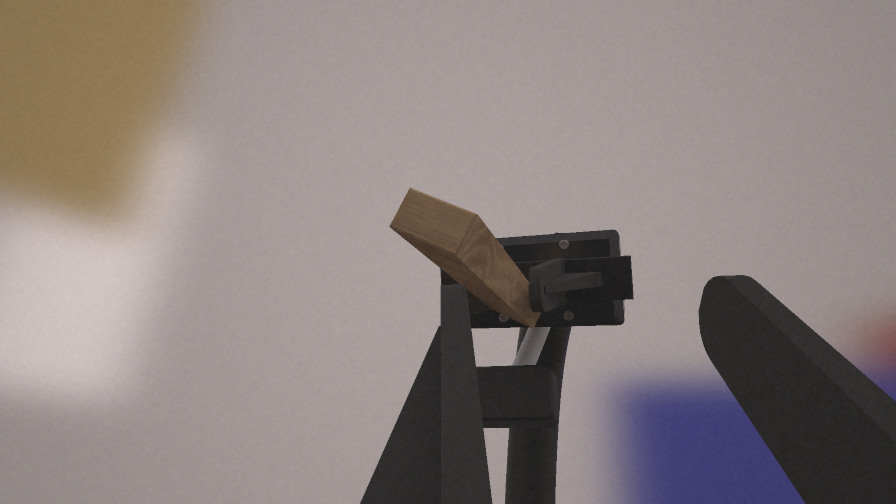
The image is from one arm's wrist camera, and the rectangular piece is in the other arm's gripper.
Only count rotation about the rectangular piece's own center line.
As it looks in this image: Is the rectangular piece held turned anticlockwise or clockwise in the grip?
clockwise
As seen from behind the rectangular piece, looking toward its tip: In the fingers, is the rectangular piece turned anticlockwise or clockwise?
anticlockwise
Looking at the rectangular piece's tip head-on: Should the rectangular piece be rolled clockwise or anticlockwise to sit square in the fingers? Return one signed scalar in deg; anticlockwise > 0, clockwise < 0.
+26
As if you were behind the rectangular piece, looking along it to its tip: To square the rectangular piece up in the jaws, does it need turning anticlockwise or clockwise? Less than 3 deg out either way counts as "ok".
clockwise
